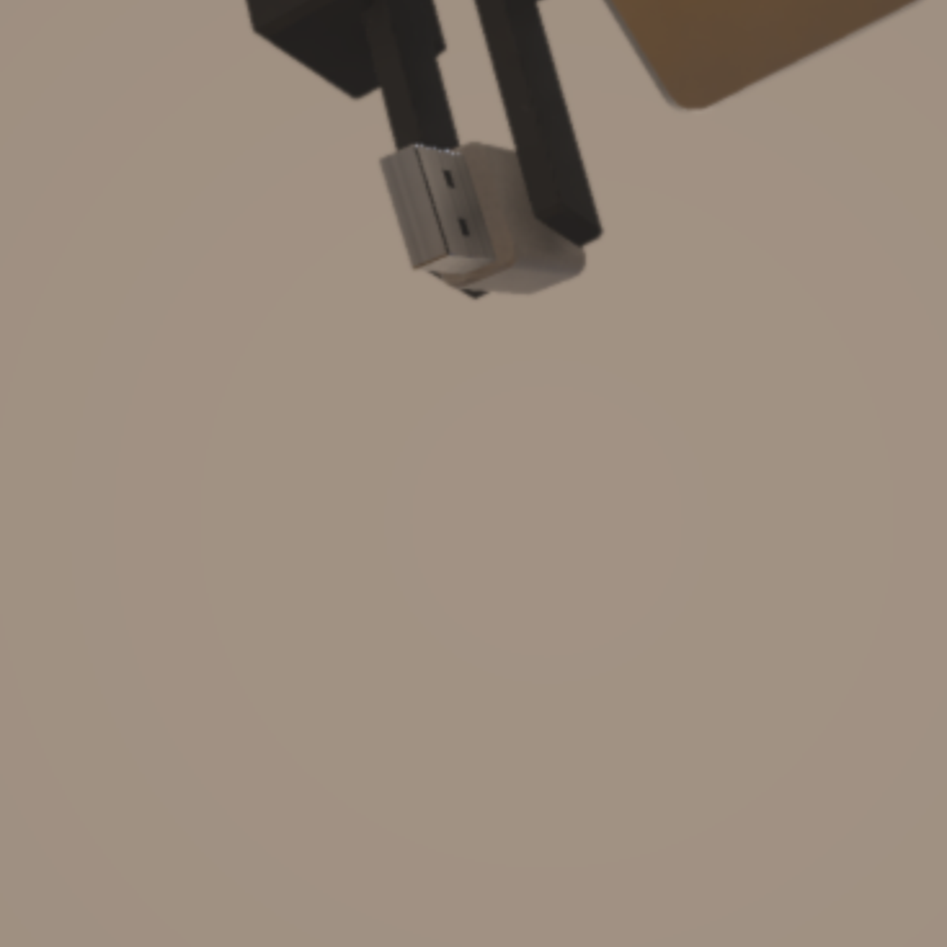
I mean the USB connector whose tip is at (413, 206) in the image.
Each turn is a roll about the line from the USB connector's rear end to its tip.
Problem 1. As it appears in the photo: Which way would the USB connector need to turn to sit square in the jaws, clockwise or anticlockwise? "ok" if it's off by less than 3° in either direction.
anticlockwise
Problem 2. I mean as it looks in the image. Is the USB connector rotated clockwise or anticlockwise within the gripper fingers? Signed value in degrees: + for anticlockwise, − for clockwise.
-5
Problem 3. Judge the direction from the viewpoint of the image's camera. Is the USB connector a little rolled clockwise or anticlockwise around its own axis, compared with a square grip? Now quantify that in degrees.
clockwise, 5°
